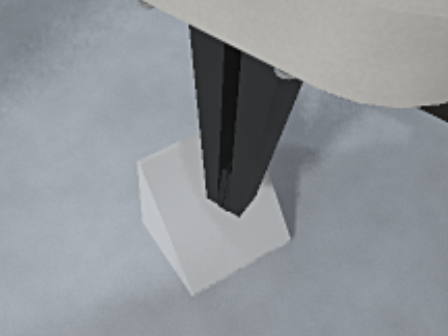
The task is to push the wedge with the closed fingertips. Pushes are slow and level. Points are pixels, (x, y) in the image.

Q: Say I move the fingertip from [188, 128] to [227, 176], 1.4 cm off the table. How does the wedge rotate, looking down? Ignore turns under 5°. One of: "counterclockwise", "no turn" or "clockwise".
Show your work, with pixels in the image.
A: In the image, it goes mostly down.
The center of mass is at [209, 202].
The push's line passes right of the center of mass.
Pushing down, right of the center of mass, turns it clockwise.
Answer: clockwise
